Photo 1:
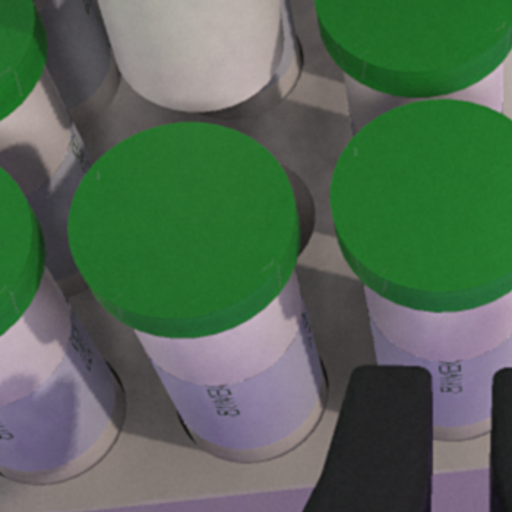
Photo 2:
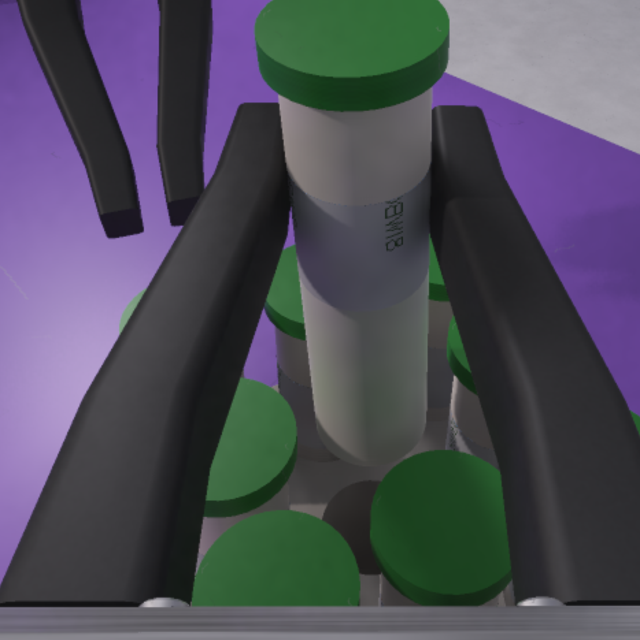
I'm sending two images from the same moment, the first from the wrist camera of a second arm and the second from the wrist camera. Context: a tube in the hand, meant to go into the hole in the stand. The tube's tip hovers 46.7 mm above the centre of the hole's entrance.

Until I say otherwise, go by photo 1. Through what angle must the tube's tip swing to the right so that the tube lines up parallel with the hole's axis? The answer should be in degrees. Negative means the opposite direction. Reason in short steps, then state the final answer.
Tip at [200, 47]
10 mm back along its center line: [190, 0]
If it were straight, that would be at [186, 1]
The difference has a component of 4.3 px to the right
At about 7.14 px/mm, that's 4.3 / 7.14 = 0.6 mm
Its top leans asin(0.6 / 10) = 3° that way, so its tip points to the left
Answer: 3

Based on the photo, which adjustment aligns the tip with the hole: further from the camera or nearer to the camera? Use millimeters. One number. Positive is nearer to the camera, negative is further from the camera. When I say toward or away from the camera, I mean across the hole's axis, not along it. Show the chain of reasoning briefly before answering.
Photo 1: tip at [200, 47], hole at [242, 218]
Photo 2: tip at [371, 419], hole at [371, 525]
Let g be the gap along the axis, d the offset away from photo 1's camera, and s the offset to the right in photo 1
s ≈ 1.8 mm
In photo 1 it looks 25.6 mm out along the axis: 0.54 g + 0.84 d - 0.01 s = 25.6
In photo 2 it looks 22.1 mm out along the axis: 0.5 g - 0.69 d - 0.52 s = 22.1
Solving: g = 46.7 mm, d = 0.5 mm
Answer: 0.5

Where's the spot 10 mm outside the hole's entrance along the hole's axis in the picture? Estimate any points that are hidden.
[233, 188]

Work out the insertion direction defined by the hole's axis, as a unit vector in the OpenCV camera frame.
[-0.01, 0.37, 0.93]

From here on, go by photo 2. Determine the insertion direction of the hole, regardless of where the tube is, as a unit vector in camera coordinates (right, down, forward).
[-0.03, 0.80, 0.60]

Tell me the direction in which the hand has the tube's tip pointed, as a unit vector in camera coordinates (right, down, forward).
[0.02, 0.78, 0.63]

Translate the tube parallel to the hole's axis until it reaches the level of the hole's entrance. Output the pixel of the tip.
[367, 531]

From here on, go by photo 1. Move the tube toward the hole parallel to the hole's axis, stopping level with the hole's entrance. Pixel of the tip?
[251, 212]

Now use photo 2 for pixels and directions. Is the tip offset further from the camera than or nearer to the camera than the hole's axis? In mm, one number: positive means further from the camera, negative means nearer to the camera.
-1.7
